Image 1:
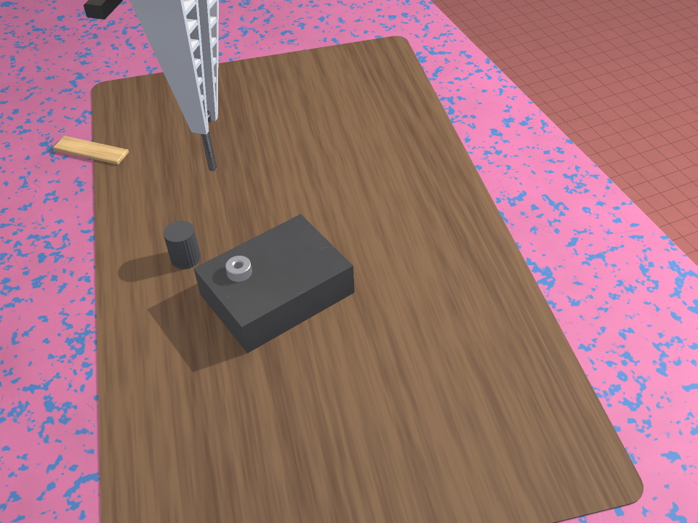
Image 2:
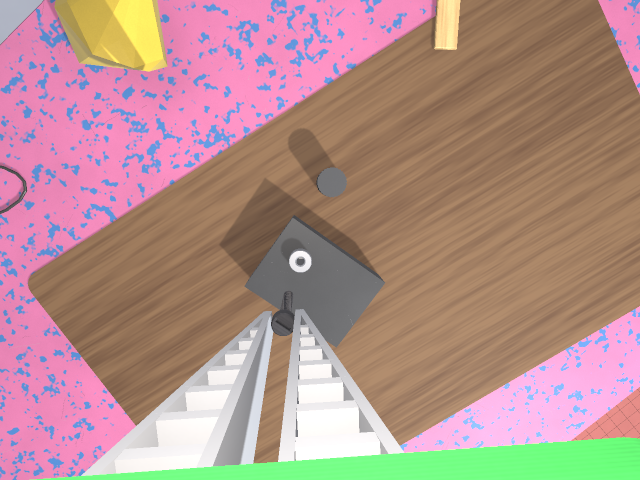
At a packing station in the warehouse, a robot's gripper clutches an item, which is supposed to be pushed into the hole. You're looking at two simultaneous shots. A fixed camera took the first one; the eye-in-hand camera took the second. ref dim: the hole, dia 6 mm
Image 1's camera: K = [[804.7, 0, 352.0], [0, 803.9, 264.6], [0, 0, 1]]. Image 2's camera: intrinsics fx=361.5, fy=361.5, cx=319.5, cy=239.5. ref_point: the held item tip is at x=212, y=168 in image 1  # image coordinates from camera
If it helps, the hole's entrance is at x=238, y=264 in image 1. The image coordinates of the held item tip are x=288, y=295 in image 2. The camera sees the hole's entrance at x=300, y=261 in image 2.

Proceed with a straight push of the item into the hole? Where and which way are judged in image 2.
No. Move the item 4.5 mm to the right and 1.0 mm toward the bottom of the picture. Then slide it straight in.
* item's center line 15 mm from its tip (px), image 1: x=208, y=147
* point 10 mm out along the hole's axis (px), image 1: x=235, y=253
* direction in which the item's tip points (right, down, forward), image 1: [0.04, 0.68, 0.73]
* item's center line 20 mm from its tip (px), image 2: x=286, y=309
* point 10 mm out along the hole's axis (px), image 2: x=300, y=264
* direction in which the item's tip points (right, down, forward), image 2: [-0.03, -0.15, 0.99]
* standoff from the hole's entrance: 84.3 mm
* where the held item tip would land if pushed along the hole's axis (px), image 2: x=294, y=260
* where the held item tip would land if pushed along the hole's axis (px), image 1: x=233, y=268
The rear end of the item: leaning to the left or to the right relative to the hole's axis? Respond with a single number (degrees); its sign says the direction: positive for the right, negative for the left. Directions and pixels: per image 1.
0
